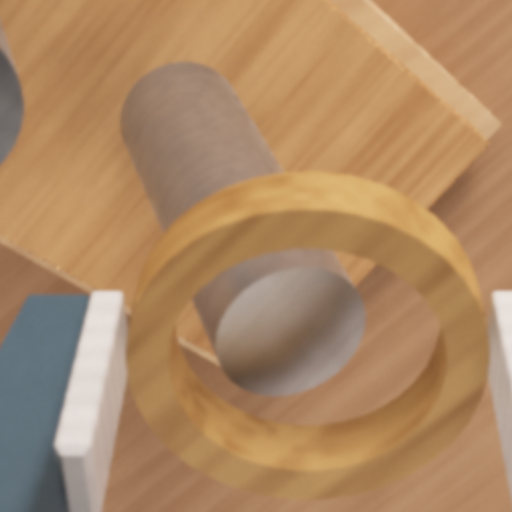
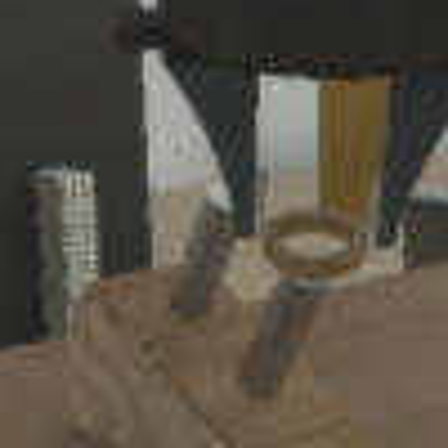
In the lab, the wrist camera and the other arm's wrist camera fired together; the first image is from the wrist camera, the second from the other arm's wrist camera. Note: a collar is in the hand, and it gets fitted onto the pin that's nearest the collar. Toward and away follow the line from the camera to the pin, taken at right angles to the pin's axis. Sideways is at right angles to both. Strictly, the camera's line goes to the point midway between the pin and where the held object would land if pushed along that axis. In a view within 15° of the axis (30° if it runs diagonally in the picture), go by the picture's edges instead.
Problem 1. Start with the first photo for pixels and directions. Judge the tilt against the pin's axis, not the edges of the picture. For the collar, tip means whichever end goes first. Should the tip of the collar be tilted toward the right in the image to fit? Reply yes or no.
no
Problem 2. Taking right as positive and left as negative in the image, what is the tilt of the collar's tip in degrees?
16°
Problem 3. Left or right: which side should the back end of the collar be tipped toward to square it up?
Right
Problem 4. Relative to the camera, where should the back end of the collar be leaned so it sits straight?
Away from the camera
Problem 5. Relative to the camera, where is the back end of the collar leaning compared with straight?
Toward the camera
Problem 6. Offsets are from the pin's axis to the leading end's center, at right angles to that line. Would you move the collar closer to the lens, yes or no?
No
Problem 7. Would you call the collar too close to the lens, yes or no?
Yes
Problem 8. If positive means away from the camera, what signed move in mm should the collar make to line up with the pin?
+3.8 mm
